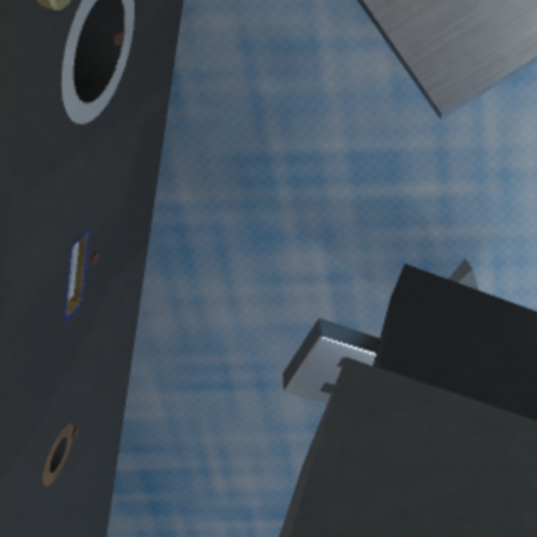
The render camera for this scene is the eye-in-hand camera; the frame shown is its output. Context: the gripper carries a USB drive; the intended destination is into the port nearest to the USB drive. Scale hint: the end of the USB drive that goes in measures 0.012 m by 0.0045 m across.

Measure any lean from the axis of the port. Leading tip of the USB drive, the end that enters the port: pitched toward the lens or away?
Toward the lens
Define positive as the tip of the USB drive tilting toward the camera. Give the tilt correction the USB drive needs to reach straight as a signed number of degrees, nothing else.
-23
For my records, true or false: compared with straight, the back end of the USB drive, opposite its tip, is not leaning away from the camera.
False
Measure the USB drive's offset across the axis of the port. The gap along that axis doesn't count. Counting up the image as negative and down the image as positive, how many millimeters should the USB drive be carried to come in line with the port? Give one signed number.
-3 mm
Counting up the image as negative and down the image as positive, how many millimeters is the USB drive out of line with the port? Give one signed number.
+3 mm
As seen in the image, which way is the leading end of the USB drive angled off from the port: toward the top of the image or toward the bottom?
top
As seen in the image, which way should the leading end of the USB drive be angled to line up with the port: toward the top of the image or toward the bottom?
bottom
